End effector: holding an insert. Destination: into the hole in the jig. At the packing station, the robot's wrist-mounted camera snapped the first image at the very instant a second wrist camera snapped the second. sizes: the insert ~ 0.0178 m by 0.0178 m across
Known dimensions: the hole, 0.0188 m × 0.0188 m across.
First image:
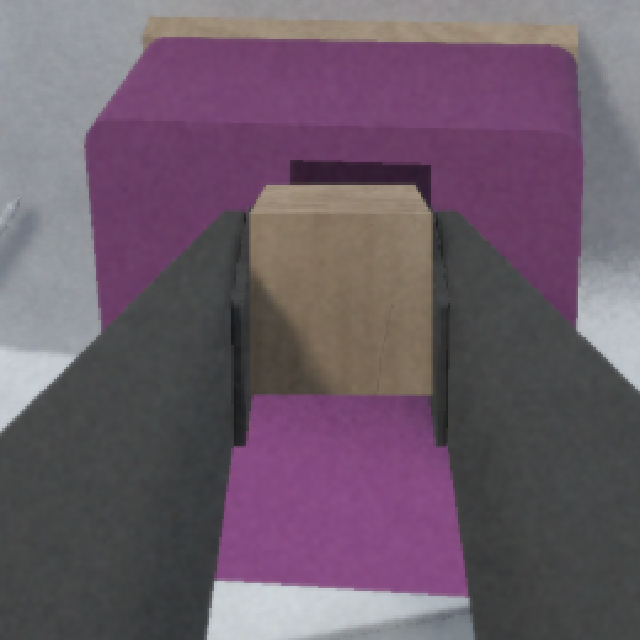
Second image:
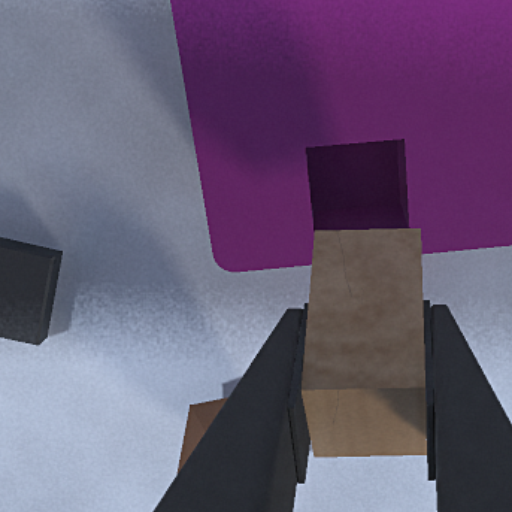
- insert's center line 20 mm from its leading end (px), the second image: (368, 356)
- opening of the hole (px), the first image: (361, 225)
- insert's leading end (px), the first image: (340, 258)
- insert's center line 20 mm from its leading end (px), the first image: (340, 284)
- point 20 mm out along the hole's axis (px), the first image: (343, 299)
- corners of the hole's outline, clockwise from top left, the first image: (290, 160), (430, 164), (430, 289), (294, 284)
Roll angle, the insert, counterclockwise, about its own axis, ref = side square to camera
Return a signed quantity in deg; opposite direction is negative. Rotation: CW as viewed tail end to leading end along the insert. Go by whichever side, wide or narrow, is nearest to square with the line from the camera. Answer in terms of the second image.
+4
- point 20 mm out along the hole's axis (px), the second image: (367, 229)
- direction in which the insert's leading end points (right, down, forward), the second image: [-0.01, -0.75, 0.66]
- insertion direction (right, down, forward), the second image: [-0.12, -0.46, 0.88]
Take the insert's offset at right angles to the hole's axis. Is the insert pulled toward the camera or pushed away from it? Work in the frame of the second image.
pushed
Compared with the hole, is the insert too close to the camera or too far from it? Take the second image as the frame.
Too far
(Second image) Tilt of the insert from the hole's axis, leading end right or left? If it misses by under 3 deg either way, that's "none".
right
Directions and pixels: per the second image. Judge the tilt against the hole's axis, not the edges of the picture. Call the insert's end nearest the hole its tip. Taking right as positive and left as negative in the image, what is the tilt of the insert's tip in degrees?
9°
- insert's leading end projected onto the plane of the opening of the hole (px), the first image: (360, 182)
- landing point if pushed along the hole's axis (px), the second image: (361, 221)
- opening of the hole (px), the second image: (358, 190)
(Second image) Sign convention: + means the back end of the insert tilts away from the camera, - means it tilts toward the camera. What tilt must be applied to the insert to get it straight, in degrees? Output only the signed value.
-20
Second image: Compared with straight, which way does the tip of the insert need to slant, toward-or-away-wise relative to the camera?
Away from the camera
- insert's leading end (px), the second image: (370, 266)
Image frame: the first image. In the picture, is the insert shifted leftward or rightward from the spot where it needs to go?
It's shifted leftward.
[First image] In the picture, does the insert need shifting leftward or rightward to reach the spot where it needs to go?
It needs shifting rightward.
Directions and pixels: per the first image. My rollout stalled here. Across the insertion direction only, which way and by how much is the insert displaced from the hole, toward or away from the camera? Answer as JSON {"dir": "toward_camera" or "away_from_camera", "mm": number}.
{"dir": "toward_camera", "mm": 6.3}
